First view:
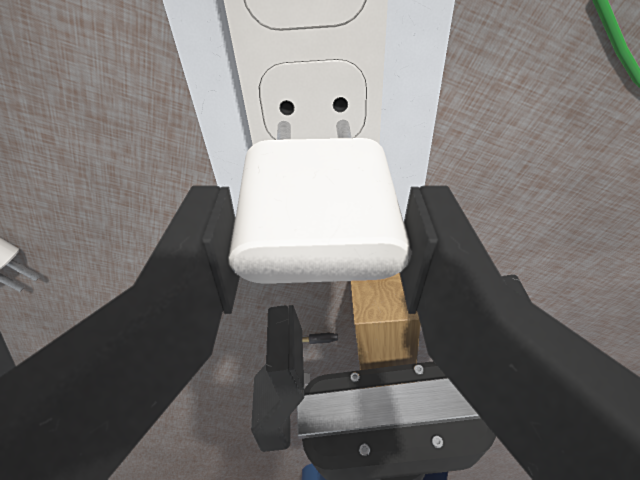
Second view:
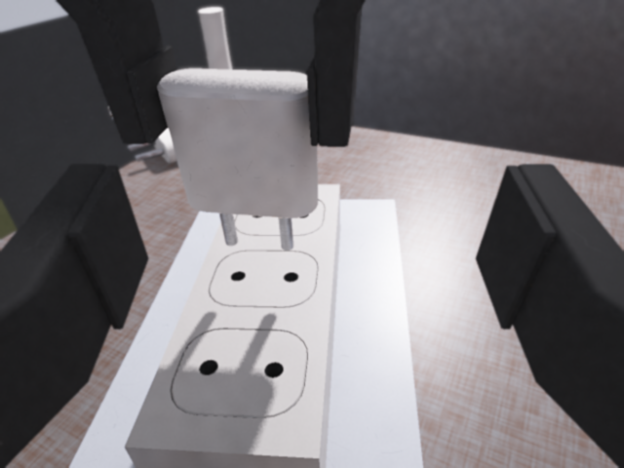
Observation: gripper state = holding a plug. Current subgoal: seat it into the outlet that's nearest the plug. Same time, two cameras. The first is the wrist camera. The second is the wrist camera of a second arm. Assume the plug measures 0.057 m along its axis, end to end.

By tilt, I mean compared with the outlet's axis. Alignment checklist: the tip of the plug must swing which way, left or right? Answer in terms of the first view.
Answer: right
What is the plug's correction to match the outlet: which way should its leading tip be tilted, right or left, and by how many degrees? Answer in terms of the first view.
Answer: Right, 2.7 degrees
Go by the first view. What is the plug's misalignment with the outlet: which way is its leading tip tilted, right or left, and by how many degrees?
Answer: Left, 2.7 degrees
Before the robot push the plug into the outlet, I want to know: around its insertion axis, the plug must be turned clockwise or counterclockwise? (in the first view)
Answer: Counterclockwise
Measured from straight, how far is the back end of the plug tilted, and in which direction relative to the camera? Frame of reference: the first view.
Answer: 6.4°, away from the camera
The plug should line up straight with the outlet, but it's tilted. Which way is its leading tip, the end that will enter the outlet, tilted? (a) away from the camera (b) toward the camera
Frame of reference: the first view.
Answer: b
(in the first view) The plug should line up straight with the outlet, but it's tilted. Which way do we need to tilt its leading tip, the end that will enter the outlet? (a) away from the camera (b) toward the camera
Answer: a
